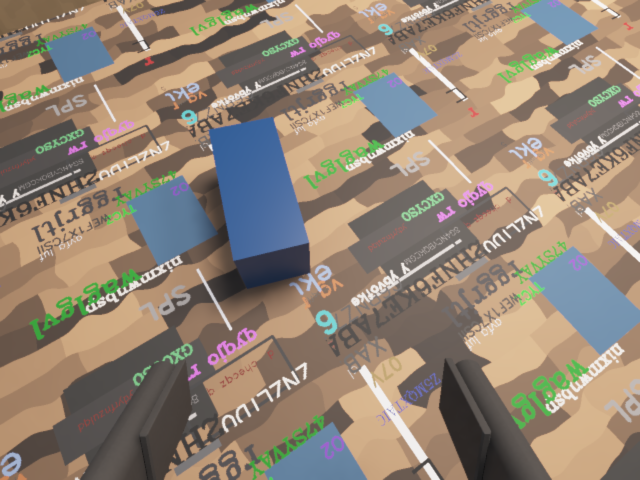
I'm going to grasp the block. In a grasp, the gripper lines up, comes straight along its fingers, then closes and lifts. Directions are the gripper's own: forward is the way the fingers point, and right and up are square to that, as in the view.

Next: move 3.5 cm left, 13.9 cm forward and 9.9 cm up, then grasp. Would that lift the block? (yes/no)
no

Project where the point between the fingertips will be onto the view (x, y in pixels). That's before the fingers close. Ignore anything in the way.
(256, 88)

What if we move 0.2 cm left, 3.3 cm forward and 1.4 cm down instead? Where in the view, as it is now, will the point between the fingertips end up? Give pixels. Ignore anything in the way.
(310, 359)
